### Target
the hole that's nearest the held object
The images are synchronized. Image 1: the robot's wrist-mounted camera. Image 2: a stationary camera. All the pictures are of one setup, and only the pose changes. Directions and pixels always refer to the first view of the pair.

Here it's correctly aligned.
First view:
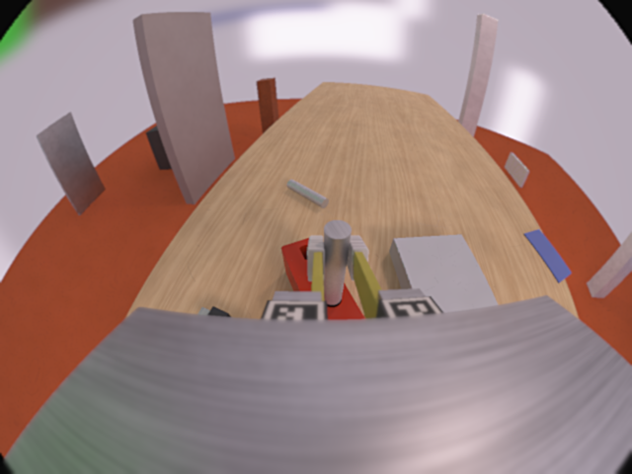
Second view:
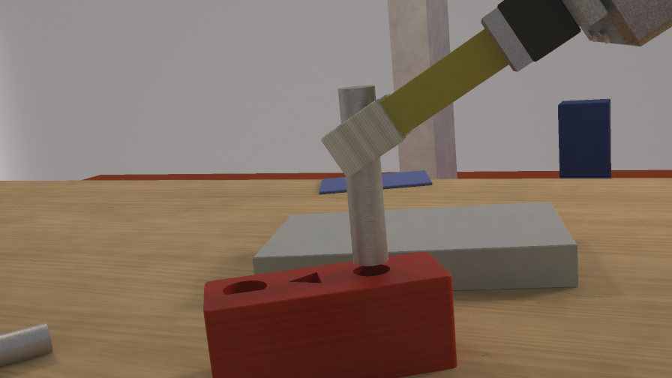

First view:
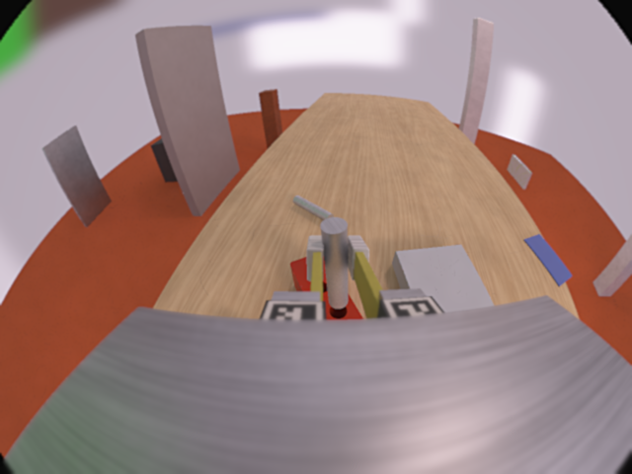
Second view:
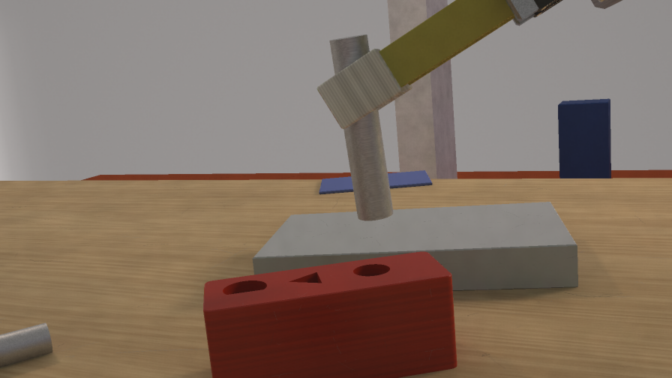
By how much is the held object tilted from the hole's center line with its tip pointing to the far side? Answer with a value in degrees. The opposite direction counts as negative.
-3.1
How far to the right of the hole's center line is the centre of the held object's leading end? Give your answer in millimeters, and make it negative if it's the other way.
0
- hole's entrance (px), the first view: (338, 310)
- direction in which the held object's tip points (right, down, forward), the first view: [0.11, 0.73, 0.68]

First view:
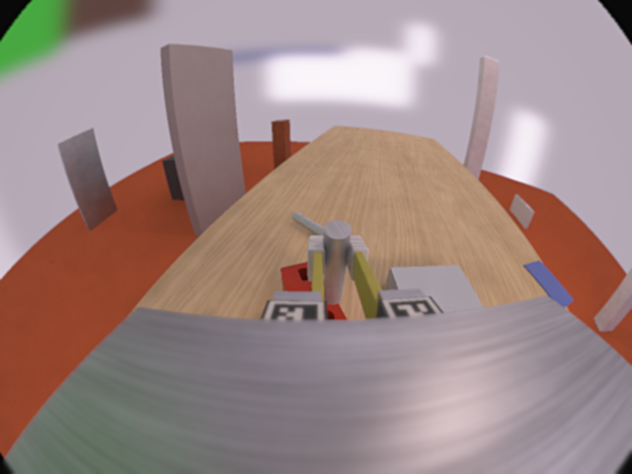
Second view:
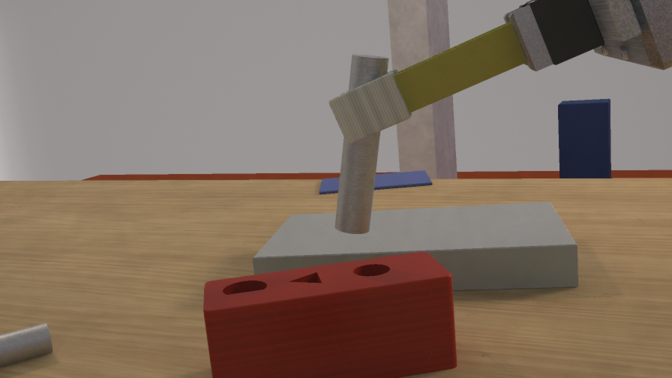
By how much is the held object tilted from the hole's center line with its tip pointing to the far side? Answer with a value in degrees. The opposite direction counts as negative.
+11.0
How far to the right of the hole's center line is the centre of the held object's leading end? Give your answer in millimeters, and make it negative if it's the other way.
+4
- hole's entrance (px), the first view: (325, 317)
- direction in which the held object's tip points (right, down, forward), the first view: [0.02, 0.66, 0.75]

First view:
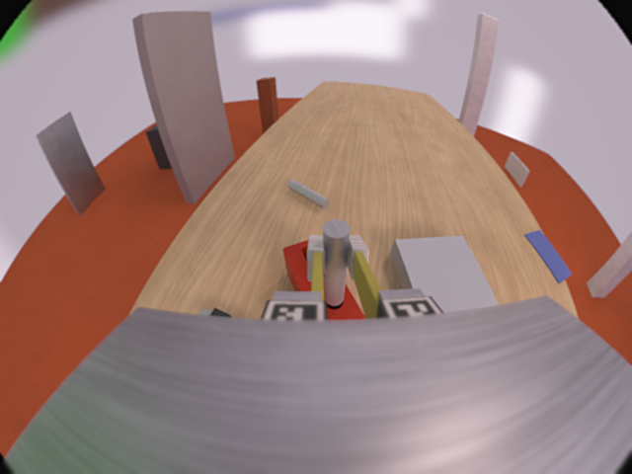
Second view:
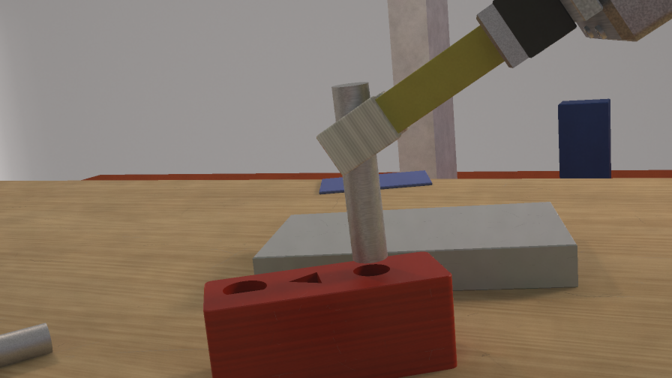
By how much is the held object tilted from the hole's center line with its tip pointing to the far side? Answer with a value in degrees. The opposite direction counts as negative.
-1.2
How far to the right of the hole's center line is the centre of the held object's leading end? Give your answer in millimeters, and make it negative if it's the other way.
0
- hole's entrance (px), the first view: (333, 300)
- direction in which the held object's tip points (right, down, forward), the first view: [0.05, 0.68, 0.73]
